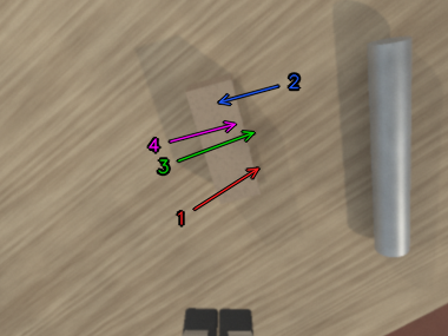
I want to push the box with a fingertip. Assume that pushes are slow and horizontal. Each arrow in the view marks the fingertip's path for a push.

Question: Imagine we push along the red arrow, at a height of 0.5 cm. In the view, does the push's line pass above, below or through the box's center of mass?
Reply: Below it

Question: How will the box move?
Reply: It slides, and turns counterclockwise by about 35° (seen from above).
